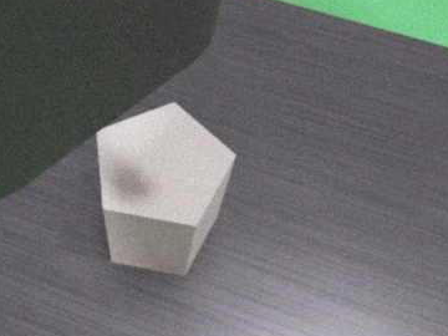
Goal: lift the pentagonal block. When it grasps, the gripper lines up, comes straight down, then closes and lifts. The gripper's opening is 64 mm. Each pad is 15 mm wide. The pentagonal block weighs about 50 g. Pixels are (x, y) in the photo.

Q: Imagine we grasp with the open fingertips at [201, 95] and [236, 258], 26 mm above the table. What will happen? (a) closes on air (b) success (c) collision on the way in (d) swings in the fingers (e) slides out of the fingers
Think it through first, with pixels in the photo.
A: Way in: clear.
The fingers overlap it by 19 mm from their tips.
They meet a corner or a slope.
That's too steep for friction to hold.
Answer: e
